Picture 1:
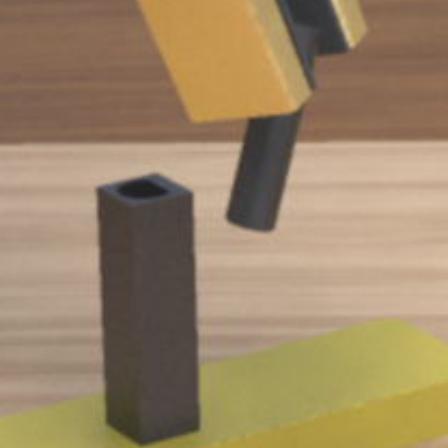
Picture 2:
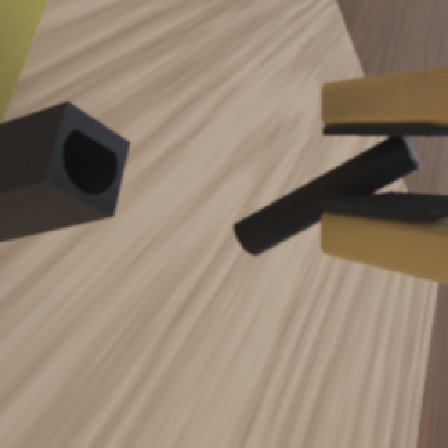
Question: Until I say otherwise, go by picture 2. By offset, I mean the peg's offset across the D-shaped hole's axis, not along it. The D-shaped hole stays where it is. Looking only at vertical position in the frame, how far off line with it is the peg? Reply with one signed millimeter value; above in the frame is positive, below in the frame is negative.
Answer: -17.2 mm

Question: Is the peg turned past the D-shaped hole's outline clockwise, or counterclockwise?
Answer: counterclockwise

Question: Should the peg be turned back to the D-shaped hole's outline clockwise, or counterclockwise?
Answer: clockwise

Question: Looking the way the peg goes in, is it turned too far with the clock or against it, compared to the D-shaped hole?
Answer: Against it

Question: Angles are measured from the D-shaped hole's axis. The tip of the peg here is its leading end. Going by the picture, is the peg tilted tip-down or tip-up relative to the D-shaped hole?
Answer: tip-down

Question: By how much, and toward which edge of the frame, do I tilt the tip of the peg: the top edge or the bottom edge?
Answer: 16° toward the top edge

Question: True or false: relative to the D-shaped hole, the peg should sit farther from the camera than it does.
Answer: False

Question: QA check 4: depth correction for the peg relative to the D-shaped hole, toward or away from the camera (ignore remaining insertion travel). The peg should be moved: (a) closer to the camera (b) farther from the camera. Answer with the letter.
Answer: a

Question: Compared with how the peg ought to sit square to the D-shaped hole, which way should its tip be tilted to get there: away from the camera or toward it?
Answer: Away from the camera
